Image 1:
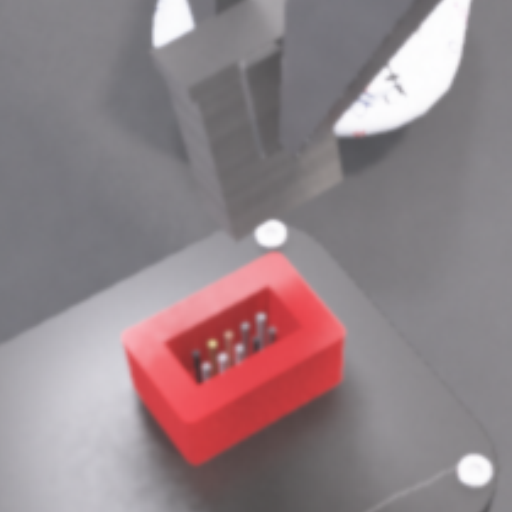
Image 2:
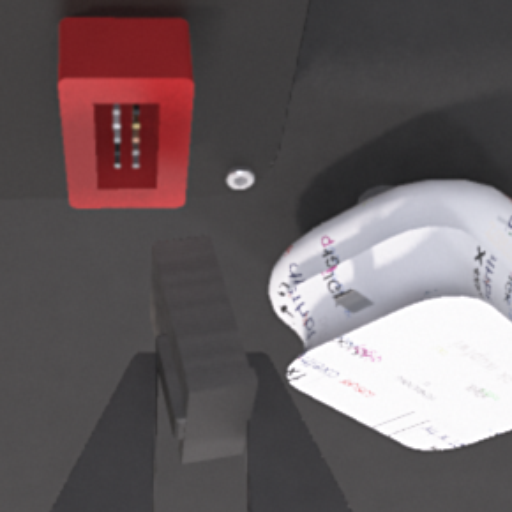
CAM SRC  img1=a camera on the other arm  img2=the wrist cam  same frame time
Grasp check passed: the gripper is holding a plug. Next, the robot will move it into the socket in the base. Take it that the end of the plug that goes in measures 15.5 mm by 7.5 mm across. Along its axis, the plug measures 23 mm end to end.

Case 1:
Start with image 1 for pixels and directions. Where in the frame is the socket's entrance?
(233, 334)
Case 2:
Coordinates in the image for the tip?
(273, 196)
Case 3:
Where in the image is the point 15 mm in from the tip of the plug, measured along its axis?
(251, 96)
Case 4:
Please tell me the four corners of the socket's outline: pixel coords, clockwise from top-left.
(162, 342), (268, 284), (304, 327), (197, 387)
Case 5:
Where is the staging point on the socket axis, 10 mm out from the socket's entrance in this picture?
(230, 285)
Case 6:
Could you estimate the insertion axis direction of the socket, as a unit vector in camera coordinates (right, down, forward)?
[-0.02, 0.44, 0.90]
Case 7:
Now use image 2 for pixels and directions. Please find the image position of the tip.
(178, 275)
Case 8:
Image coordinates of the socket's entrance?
(127, 148)
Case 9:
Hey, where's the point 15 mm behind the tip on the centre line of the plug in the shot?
(202, 367)
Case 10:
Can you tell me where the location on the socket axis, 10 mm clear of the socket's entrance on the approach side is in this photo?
(129, 209)
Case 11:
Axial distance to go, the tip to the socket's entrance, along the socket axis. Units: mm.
13 mm
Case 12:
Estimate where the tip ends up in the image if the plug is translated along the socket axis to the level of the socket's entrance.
(173, 200)
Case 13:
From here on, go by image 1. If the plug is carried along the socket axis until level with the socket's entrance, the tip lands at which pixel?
(274, 263)
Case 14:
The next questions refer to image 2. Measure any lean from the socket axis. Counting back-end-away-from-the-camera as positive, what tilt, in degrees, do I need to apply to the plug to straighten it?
4 degrees
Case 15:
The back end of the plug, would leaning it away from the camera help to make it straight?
Yes
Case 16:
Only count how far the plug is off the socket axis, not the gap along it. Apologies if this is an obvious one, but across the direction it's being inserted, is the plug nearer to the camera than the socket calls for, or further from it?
further
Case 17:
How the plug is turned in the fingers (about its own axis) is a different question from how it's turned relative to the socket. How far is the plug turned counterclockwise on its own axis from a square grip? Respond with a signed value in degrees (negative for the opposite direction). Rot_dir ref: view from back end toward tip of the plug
-4
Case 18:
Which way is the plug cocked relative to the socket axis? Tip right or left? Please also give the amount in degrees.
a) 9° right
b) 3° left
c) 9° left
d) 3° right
c
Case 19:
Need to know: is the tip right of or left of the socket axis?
right
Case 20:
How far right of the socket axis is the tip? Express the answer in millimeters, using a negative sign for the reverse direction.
+6
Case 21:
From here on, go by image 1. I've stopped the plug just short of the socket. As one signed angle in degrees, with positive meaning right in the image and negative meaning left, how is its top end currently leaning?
-9°
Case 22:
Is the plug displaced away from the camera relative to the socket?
Yes
